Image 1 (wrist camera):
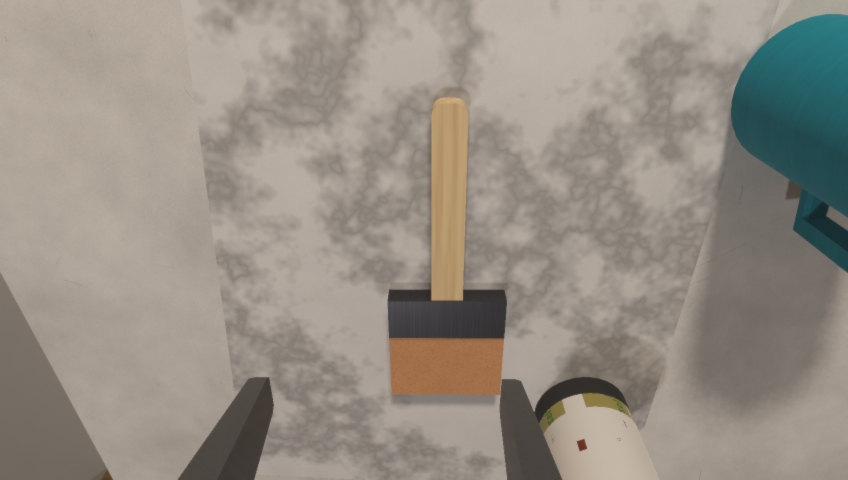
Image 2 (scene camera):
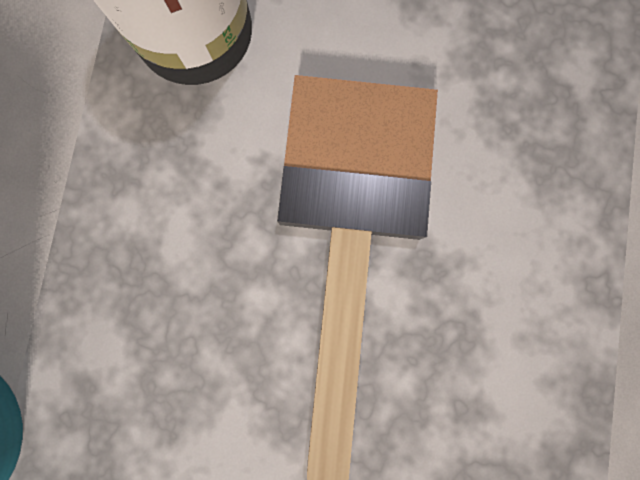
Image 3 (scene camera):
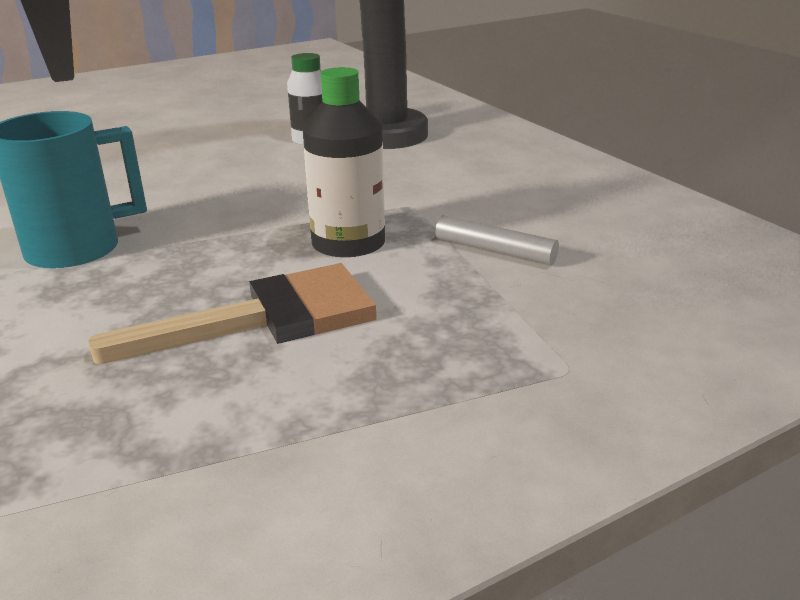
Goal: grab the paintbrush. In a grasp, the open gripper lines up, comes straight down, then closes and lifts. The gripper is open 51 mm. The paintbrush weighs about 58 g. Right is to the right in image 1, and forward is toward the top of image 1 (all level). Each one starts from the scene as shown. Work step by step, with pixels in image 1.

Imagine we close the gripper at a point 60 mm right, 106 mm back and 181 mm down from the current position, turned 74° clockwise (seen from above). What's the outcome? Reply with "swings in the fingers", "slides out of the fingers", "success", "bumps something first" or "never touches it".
Open fingertips: [505, 280] and [523, 348]
Their height above the table: 7 mm
Way in: clear.
The fingers overlap it by 6 mm from their tips.
They meet a corner or a slope.
That's too steep for friction to hold.
Answer: slides out of the fingers

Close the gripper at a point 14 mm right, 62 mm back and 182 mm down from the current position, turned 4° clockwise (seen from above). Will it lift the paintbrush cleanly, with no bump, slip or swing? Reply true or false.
Open fingertips: [393, 245] and [484, 251]
Their height above the table: 6 mm
Way in: clear.
The fingers overlap it by 6 mm from their tips.
Width at the pads: 19 mm
Once gripped, the pads press on it about 5° from head-on.
Weight: about 58 g
Center of mass: [446, 301], 35 mm horizontally from the middle of where it's gripped
The pads can hold that.
Answer: true
